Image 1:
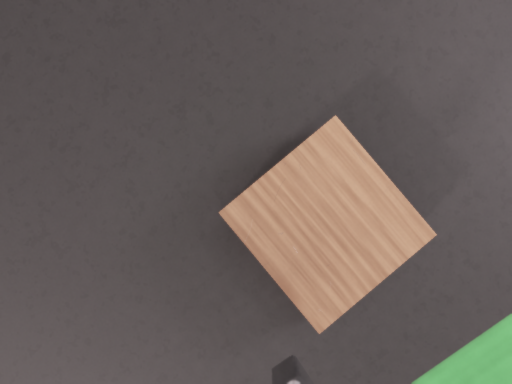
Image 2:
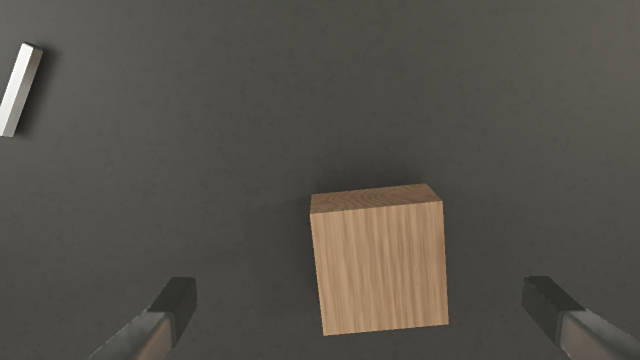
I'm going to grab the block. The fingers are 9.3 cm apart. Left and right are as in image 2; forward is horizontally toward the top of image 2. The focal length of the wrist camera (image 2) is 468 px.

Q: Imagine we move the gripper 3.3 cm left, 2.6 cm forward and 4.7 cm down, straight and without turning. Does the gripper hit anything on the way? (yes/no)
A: no

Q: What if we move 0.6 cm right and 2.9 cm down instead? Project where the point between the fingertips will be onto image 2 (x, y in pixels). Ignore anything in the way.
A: (371, 254)

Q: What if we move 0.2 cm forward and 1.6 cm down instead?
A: (355, 264)
